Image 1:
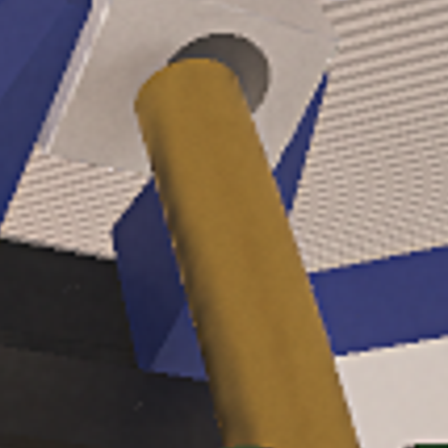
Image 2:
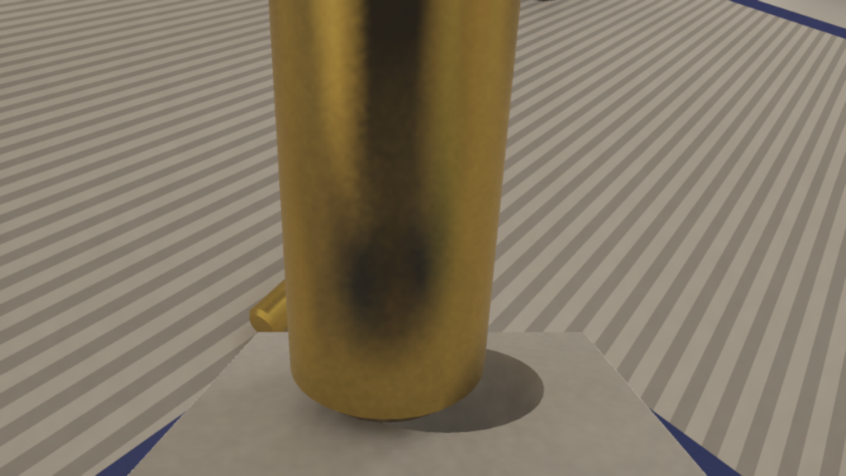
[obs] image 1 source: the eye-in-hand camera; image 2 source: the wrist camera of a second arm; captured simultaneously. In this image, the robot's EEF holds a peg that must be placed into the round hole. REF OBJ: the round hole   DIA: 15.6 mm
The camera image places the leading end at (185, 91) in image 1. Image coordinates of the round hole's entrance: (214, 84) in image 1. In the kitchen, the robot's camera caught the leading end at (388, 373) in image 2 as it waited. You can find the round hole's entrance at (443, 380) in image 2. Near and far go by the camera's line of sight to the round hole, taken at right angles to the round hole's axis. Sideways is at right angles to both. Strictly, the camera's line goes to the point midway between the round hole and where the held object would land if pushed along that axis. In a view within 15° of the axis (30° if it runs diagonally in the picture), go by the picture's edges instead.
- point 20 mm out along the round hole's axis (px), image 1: (261, 173)
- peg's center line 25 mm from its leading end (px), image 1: (231, 236)
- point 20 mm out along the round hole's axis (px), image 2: (444, 120)
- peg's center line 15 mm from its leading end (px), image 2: (392, 181)
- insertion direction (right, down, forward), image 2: [0.00, 0.98, 0.18]
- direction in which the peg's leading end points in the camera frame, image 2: [-0.04, 0.93, 0.36]
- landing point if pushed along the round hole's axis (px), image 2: (388, 388)
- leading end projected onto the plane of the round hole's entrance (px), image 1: (182, 86)
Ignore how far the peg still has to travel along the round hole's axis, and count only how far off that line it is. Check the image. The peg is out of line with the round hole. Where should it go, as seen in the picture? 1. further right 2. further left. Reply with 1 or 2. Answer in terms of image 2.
1
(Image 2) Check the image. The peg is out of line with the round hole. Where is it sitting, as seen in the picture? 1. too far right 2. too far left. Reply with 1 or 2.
2
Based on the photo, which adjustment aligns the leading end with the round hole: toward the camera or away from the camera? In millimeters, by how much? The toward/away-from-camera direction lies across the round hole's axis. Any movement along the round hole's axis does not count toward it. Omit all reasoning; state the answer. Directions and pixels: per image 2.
1.3 mm away
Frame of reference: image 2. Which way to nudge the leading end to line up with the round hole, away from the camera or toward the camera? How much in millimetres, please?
1.3 mm away
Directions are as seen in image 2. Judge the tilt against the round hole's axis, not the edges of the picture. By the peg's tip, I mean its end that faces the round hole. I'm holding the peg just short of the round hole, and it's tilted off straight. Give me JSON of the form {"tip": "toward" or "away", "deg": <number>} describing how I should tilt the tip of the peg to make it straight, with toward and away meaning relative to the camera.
{"tip": "toward", "deg": 11}
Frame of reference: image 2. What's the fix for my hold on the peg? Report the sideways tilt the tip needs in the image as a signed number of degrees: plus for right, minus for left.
2°
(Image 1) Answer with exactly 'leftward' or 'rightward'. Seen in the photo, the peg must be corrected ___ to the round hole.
rightward
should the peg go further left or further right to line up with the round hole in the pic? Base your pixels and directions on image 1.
further right
